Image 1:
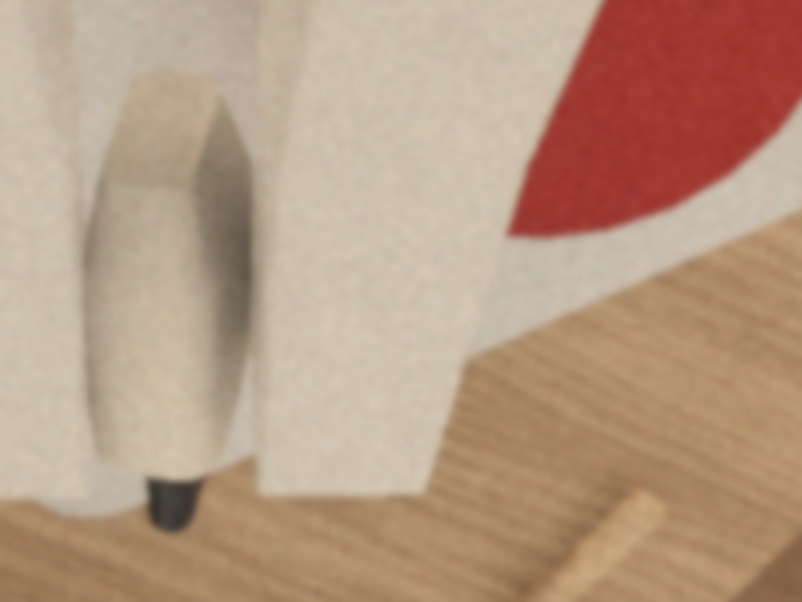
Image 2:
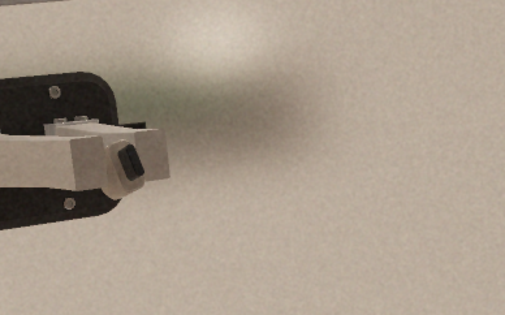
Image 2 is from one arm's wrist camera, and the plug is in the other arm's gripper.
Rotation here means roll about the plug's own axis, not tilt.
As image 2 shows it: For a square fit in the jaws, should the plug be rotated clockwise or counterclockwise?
Clockwise
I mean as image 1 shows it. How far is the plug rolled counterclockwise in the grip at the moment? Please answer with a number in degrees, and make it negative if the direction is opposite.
-13
